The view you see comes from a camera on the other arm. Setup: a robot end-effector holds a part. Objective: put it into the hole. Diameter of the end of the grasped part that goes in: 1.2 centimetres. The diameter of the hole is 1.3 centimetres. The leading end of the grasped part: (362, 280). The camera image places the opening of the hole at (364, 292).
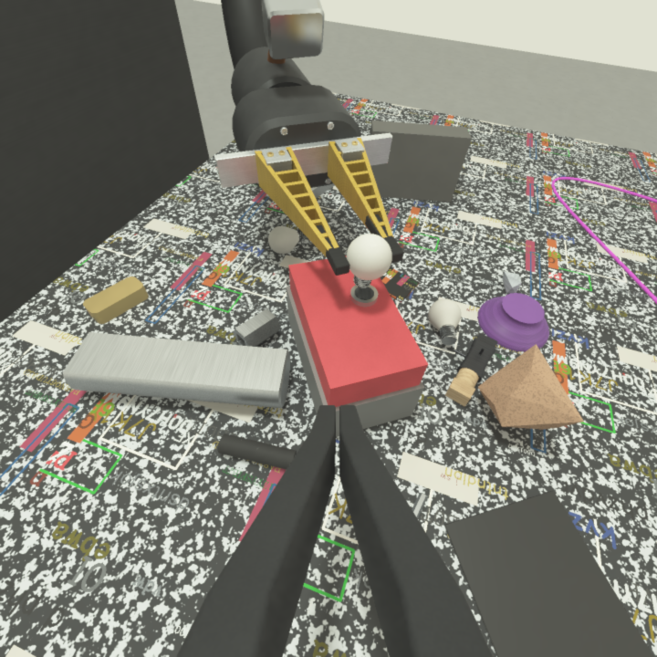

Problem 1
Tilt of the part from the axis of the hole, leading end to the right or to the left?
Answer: left
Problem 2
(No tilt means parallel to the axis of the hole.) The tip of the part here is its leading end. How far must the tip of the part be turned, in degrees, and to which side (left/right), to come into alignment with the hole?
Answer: 4.2 degrees, right
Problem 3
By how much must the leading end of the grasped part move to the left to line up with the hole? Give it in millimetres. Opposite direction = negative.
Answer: -2.5
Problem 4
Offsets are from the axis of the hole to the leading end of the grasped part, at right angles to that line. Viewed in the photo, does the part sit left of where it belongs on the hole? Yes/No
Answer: Yes
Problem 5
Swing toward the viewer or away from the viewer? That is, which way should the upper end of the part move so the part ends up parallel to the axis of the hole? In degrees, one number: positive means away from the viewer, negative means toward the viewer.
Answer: 17.1
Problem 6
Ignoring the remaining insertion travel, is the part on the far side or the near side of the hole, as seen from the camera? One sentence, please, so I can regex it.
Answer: It is on the far side.
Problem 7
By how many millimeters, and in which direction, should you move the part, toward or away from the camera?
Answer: 4.7 mm toward the camera
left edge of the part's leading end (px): (353, 278)
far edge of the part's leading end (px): (363, 273)
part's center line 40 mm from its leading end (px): (372, 244)
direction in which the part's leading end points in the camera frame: [-0.08, 0.37, 0.92]
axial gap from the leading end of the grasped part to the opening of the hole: 6.1 mm
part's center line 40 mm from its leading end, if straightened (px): (369, 228)
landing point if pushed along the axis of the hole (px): (361, 287)
